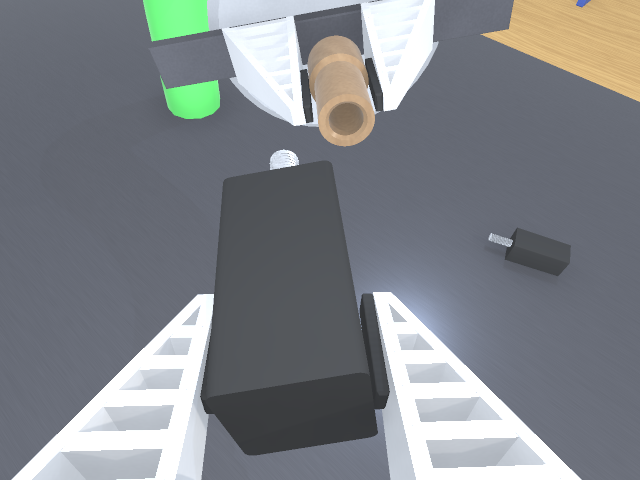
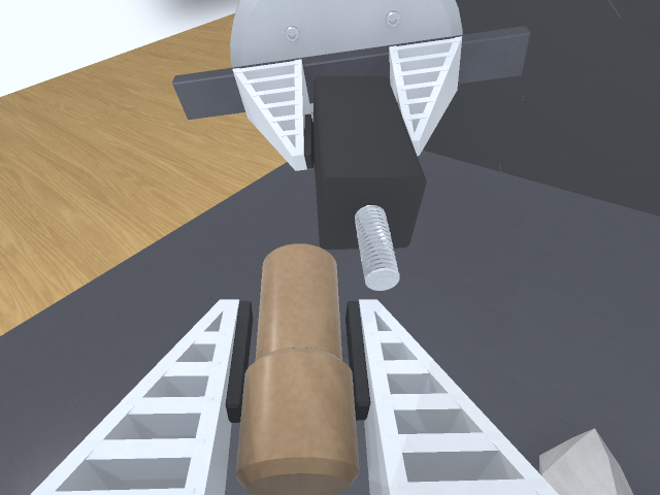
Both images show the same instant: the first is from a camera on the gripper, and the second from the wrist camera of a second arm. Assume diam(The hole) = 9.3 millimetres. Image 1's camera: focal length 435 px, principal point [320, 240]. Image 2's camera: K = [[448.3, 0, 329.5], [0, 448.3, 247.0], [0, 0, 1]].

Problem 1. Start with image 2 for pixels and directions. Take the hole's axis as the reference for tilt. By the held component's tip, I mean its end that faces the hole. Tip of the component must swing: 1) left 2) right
1
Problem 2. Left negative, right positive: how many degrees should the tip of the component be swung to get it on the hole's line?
-2.3°
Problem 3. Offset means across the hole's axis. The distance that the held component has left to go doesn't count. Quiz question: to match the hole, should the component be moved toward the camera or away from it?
Toward it
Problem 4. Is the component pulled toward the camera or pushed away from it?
pushed
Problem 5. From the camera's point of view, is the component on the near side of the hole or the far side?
The far side.
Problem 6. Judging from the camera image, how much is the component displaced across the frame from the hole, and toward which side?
17.2 mm toward the right
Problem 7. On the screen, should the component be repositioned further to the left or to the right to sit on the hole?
It should be repositioned further to the left.
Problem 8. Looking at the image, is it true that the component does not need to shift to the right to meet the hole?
Yes
